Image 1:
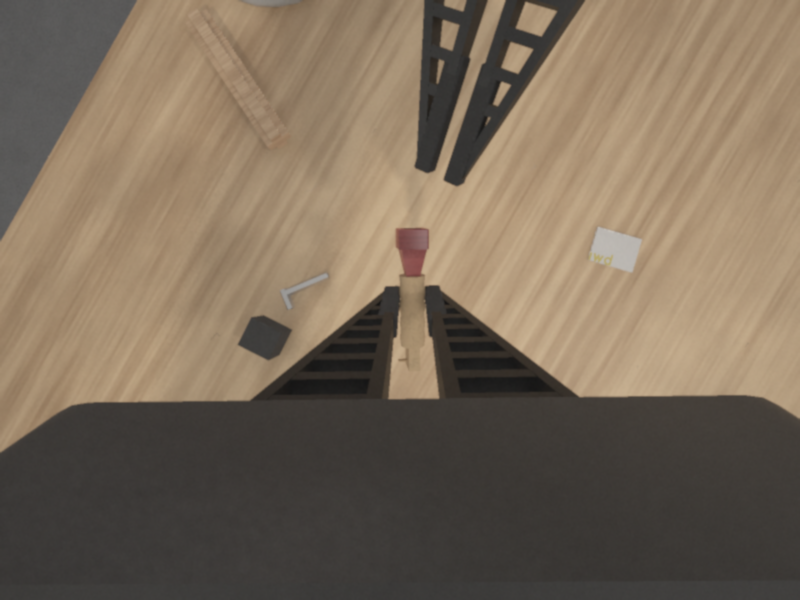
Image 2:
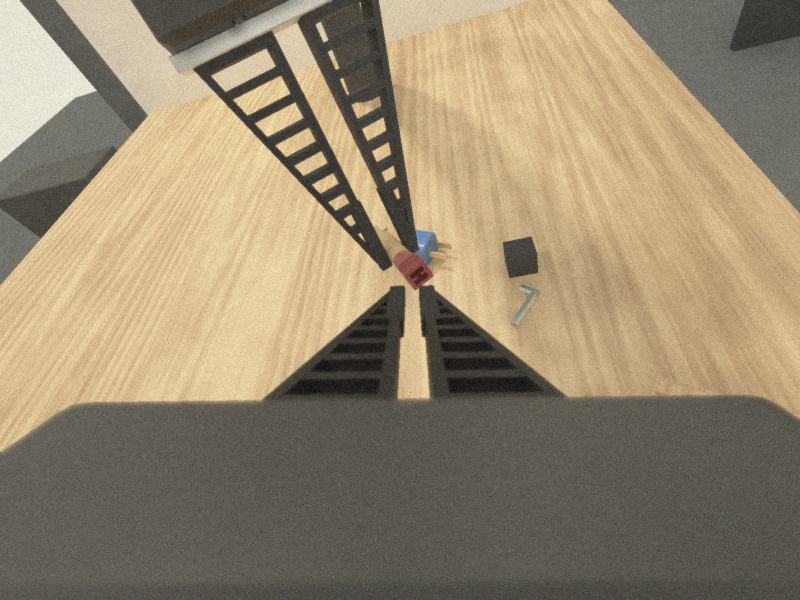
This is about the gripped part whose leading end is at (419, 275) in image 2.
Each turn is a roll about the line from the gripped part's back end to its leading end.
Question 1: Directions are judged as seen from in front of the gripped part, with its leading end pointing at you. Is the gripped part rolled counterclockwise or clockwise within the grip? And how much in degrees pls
counterclockwise, 9°
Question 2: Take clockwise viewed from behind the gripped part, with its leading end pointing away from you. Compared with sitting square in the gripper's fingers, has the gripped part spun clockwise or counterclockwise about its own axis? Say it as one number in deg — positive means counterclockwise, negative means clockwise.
-9
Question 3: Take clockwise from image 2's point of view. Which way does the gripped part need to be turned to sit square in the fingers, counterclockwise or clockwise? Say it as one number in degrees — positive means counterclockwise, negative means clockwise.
-9
